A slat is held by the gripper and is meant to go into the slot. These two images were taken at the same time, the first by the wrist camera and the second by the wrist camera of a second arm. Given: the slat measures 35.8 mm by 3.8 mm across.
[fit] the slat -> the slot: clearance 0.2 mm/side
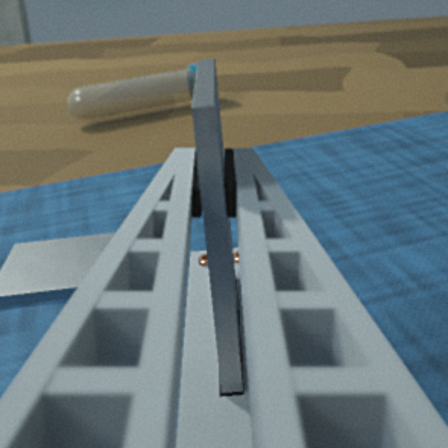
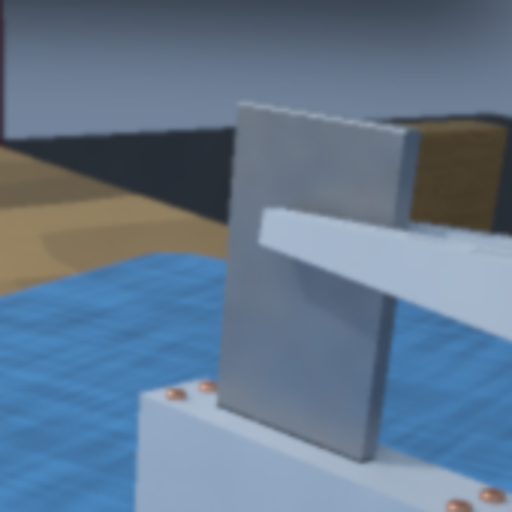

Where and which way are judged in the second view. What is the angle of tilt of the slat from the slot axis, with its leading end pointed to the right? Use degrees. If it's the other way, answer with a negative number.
0
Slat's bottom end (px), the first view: x=229, y=326
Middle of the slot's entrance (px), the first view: x=229, y=327
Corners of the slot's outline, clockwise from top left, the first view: x=218, y=278, x=236, y=276, x=244, y=393, x=220, y=395
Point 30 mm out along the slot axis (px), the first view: x=215, y=191
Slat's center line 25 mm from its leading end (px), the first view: x=218, y=214
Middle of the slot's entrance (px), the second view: x=292, y=430
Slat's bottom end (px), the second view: x=292, y=429
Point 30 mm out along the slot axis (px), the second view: x=309, y=258
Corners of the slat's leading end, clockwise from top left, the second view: x=215, y=404, x=230, y=400, x=376, y=457, x=361, y=462
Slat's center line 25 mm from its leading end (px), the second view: x=307, y=287
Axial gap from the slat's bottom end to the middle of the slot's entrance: 0.2 mm
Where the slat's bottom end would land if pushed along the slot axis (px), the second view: x=292, y=430
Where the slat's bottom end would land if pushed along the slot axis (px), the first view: x=229, y=327

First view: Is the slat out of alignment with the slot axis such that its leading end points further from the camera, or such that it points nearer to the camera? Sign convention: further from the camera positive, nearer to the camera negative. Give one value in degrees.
0
